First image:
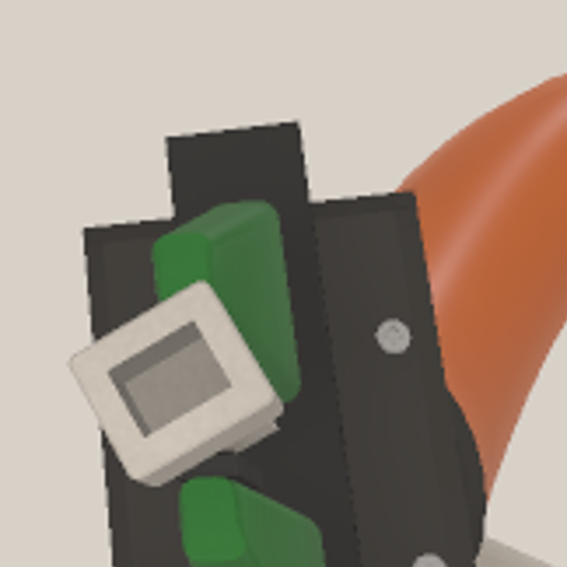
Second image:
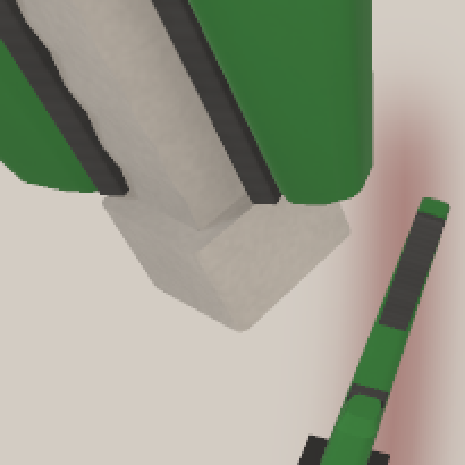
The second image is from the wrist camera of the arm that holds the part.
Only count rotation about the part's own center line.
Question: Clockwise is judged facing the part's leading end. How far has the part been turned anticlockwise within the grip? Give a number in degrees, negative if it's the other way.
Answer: 25

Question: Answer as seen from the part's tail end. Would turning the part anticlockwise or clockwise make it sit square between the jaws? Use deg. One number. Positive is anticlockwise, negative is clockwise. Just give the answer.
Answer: 25

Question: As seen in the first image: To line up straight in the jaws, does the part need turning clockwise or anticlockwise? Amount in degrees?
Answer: 25° clockwise

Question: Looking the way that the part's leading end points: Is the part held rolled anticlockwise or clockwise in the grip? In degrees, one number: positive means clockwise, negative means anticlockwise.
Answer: 25
